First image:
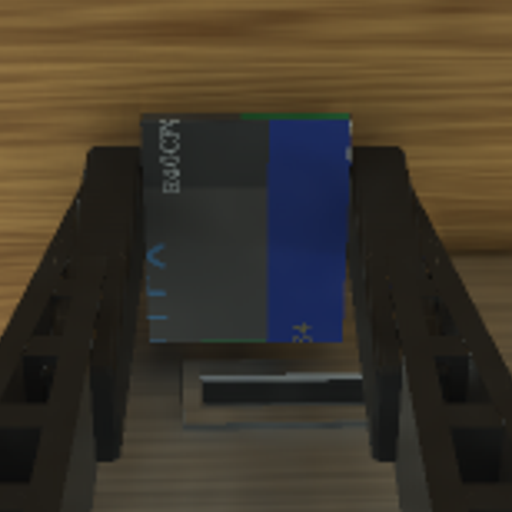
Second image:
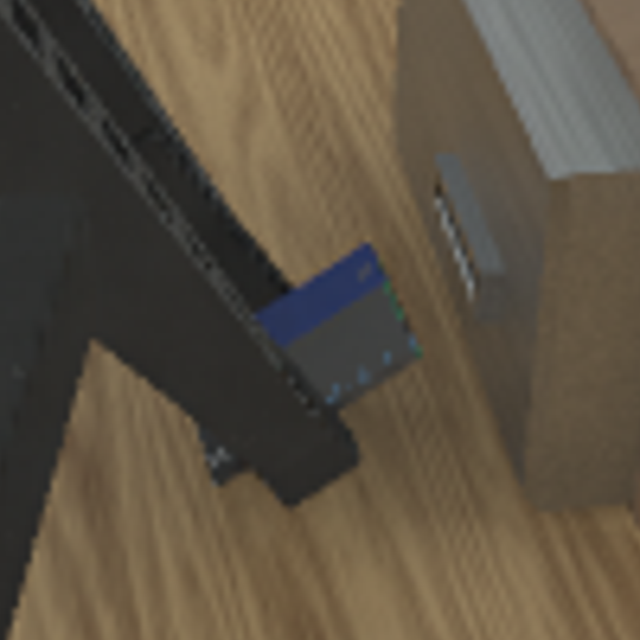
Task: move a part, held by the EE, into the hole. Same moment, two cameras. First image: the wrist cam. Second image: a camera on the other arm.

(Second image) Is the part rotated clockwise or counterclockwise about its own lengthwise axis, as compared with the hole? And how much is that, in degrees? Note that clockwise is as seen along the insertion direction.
4° clockwise
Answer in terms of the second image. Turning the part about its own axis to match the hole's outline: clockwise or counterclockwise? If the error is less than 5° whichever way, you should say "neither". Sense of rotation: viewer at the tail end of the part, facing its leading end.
neither
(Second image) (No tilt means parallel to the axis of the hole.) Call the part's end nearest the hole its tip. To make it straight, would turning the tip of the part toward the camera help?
No
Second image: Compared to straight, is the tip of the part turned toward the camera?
Yes
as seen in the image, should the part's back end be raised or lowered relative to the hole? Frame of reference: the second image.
it should be raised.
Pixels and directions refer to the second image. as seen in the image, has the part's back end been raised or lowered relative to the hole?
it's been lowered.
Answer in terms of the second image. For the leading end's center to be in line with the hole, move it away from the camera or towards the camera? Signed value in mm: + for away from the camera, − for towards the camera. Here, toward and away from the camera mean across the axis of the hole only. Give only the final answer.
4
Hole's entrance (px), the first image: x=298, y=390
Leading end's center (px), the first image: x=246, y=338
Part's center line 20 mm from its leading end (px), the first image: x=246, y=204
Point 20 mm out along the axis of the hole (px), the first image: x=319, y=342
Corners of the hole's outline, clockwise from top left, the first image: x=203, y=380, x=390, y=377, x=393, y=400, x=203, y=402
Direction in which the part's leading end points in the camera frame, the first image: [0.00, 0.89, 0.45]
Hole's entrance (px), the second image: x=454, y=236
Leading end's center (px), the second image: x=395, y=297
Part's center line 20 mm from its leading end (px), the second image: x=271, y=377
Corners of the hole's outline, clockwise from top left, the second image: x=436, y=180, x=475, y=278, x=473, y=296, x=435, y=197
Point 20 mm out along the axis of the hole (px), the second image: x=311, y=246
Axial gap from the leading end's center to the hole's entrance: 10 mm
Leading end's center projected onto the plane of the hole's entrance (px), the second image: x=464, y=291
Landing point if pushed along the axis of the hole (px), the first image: x=239, y=360
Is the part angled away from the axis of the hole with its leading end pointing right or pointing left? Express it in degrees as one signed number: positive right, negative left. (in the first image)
15
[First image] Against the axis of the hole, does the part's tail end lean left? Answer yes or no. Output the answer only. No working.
Yes
